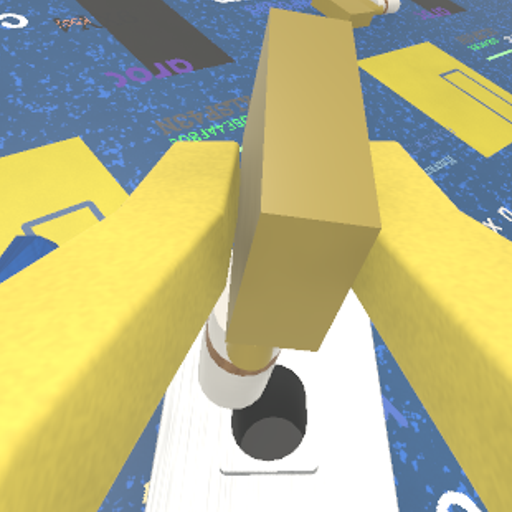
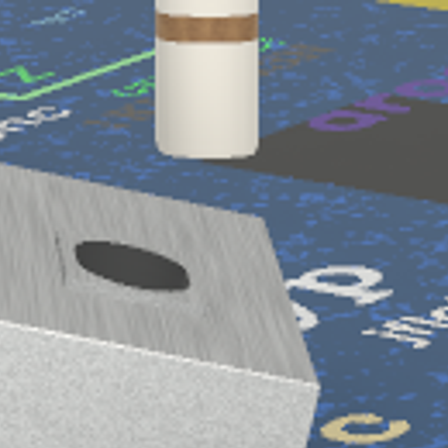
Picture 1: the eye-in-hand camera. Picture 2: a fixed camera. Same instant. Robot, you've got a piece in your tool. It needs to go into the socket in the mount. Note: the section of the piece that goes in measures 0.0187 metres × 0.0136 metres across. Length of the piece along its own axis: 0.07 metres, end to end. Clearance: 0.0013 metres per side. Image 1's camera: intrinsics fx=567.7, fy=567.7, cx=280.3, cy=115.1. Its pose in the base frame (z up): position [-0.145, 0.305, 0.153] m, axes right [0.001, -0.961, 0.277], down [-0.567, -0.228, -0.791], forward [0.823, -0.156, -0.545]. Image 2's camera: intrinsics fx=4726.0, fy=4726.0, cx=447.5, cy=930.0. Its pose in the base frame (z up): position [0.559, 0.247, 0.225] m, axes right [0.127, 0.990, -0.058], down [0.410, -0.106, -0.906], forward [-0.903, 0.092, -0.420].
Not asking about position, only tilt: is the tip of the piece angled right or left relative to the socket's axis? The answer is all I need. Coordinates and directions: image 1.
left

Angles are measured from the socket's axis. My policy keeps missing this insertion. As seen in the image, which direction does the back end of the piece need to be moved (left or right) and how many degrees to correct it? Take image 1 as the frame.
Left, 11 degrees

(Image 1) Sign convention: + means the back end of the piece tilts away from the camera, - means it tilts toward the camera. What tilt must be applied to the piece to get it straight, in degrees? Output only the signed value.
+9

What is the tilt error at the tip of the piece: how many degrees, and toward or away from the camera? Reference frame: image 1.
9° away from the camera
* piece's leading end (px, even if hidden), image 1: (233, 361)
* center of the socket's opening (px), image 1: (269, 408)
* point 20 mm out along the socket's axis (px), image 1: (265, 355)
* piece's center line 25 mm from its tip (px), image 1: (253, 296)
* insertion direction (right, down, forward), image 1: [0.02, 0.82, 0.57]
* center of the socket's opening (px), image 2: (132, 266)
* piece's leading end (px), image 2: (206, 149)
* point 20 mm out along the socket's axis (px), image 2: (163, 128)
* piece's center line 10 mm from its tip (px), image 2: (206, 76)
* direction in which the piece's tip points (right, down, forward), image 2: [-0.01, 0.96, 0.29]
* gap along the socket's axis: 18.3 mm
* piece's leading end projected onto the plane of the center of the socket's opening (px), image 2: (177, 275)
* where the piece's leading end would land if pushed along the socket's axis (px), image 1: (239, 410)

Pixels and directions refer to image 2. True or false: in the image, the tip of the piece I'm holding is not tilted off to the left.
True

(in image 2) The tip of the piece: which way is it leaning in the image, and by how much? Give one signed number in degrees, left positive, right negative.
-13°
